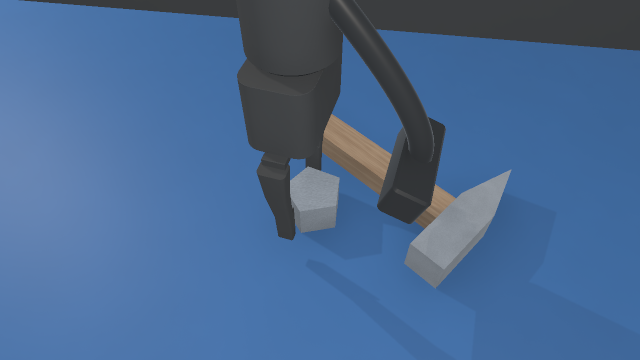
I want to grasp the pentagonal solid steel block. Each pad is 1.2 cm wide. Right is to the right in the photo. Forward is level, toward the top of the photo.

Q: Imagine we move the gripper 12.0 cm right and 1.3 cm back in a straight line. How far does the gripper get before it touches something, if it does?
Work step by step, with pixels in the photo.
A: Path of the gripper's tip: [301, 200] to [452, 214]
Height above the table: 1.9 cm to 1.9 cm
After 4.2 cm, a finger hits the hammer at [370, 170].
Answer: About 4.2 cm
